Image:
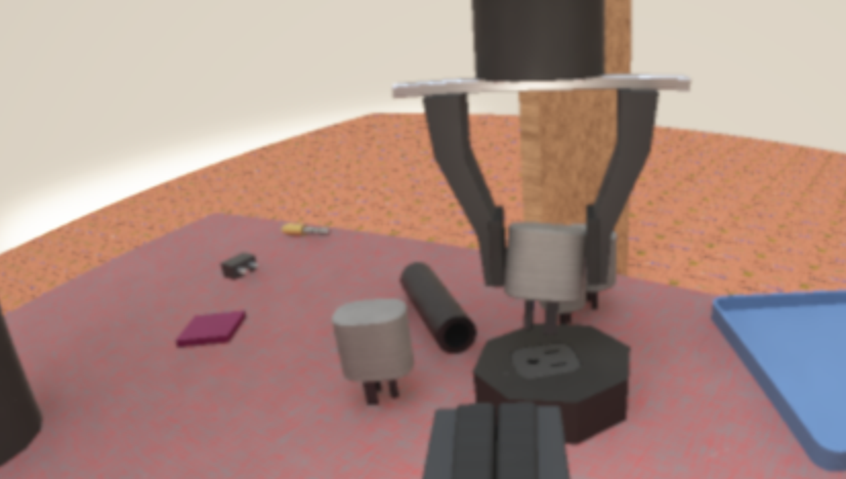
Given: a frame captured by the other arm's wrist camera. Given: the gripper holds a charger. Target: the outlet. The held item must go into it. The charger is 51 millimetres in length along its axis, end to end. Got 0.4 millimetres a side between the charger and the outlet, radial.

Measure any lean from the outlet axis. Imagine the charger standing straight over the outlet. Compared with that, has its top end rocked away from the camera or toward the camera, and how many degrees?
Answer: Away from the camera, 11 degrees.

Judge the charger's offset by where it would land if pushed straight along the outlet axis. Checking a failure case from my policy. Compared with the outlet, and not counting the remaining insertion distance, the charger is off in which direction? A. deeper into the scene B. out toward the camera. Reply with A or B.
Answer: A

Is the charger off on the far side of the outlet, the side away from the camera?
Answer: Yes

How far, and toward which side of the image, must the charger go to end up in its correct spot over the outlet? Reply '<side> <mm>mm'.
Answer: right 2mm

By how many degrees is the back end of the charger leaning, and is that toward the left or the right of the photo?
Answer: 7°, toward the right.

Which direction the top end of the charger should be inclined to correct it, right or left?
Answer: It should be inclined to the left.

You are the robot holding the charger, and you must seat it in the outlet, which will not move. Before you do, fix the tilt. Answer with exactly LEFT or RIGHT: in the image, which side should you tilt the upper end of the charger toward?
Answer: LEFT
